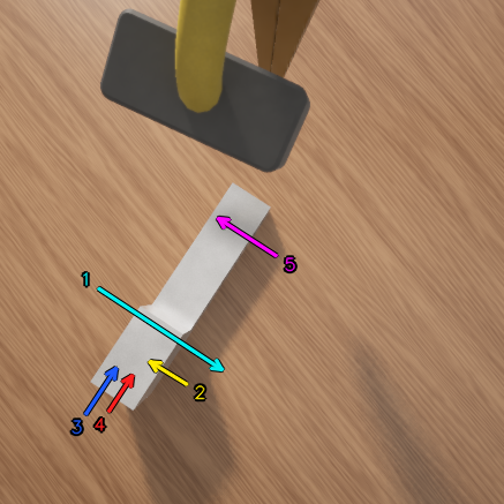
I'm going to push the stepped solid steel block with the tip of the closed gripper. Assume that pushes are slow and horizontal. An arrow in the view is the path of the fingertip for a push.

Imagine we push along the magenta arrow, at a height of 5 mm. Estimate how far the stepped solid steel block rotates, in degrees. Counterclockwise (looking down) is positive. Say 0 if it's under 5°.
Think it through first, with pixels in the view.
The push goes from (276, 255) to (218, 218).
In the view, it goes mostly left.
The center of mass is at (173, 313). Projected to the push's height, it's at (177, 312).
The push's line passes above the center of mass.
Pushing left, above the center of mass, turns it counterclockwise.
Answer: 19
